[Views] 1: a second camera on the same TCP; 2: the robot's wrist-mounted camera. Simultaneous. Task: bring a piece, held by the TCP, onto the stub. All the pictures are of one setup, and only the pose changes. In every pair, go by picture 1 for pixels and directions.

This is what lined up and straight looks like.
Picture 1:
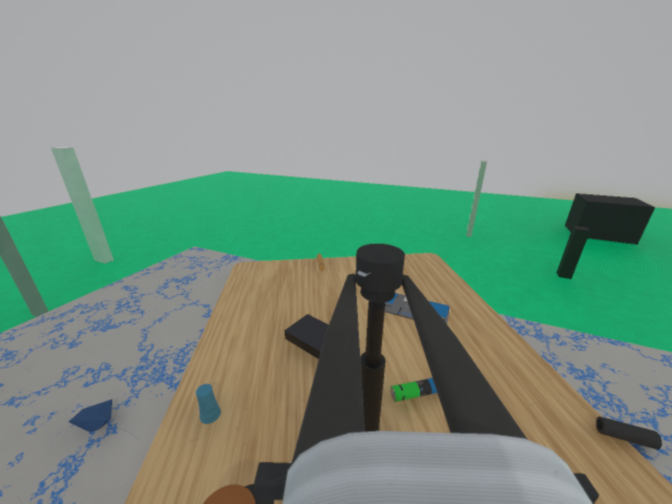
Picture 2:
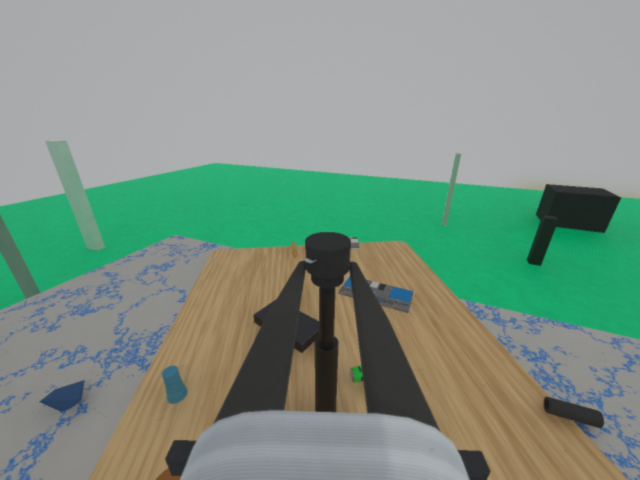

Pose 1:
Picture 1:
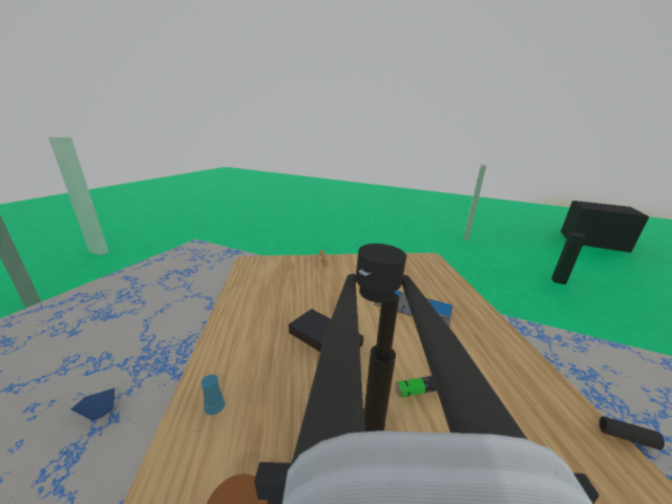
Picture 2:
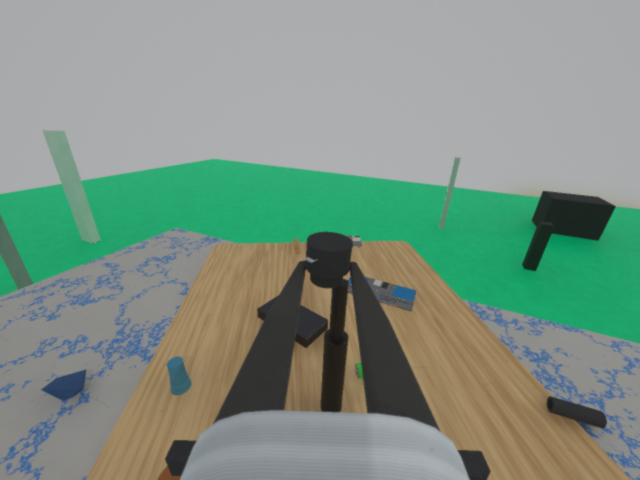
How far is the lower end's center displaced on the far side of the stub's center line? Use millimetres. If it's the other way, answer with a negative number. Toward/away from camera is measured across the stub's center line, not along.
-3.6
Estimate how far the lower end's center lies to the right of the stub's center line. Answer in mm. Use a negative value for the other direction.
-9.9
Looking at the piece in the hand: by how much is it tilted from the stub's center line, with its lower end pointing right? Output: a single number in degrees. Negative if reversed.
-2
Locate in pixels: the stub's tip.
(390, 296)
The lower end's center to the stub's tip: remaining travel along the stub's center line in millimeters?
3.2 mm

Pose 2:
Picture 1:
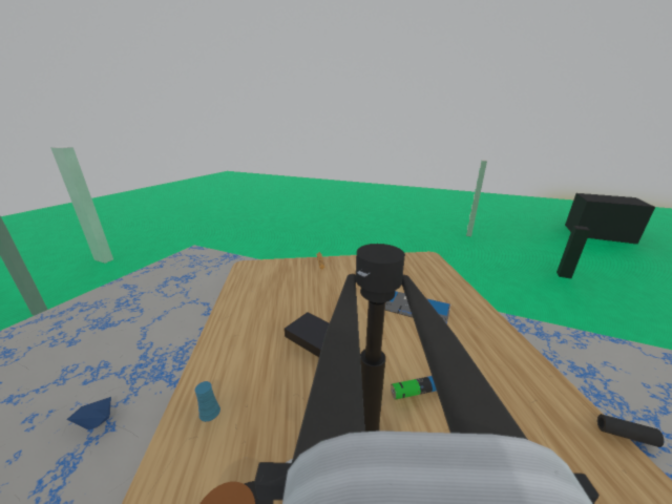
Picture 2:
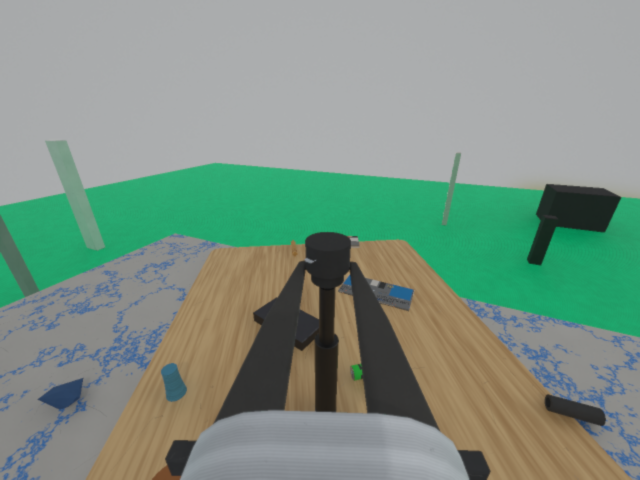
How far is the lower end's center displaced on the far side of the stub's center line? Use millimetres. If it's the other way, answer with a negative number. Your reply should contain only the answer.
0.1
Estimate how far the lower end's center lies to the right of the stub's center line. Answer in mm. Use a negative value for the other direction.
0.0
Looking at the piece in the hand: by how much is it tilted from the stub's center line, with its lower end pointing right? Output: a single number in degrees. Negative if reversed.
0
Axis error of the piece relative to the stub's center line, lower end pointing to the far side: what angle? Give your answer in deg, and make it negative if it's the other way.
0
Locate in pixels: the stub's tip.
(377, 299)
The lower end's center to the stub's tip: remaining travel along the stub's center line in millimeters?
5.2 mm

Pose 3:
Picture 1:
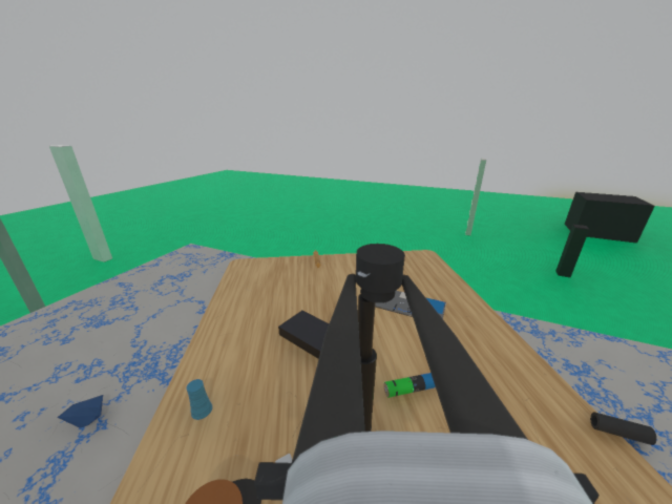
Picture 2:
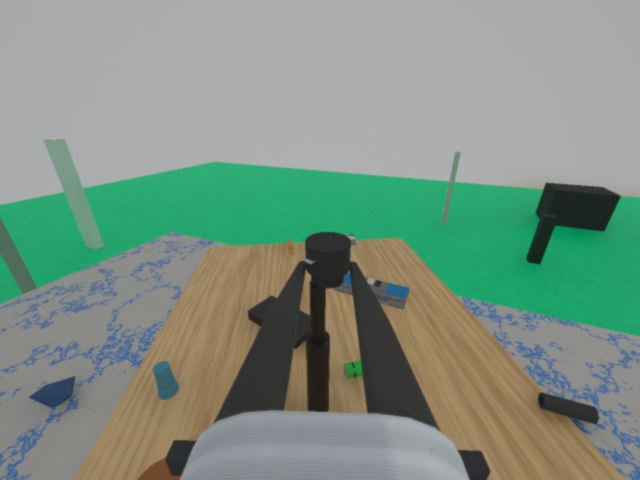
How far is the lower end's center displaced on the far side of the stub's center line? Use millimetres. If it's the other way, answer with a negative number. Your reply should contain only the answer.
1.6
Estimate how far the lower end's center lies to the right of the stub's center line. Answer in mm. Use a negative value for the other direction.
6.8
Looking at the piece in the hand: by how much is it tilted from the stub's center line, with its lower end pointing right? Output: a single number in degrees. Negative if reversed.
0
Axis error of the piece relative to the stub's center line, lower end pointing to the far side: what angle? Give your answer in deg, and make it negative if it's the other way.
1
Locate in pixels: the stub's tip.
(367, 296)
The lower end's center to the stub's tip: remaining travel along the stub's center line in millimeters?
2.6 mm

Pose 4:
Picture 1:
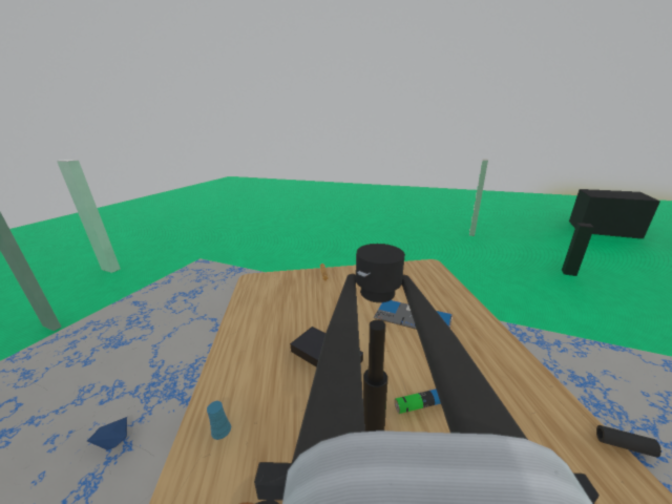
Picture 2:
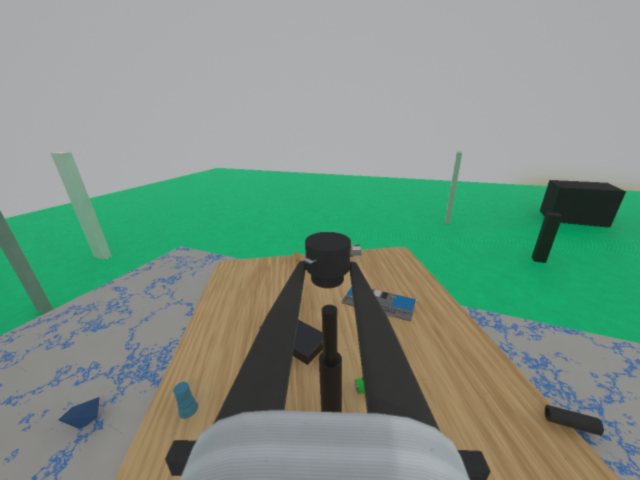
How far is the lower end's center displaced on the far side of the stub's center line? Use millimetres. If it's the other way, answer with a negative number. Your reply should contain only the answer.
-1.2
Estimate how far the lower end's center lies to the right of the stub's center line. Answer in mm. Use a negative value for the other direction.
-0.8
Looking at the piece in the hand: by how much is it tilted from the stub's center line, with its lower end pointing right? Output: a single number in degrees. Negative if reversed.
-2
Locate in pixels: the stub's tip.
(377, 324)
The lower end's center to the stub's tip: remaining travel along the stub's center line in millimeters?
27.5 mm
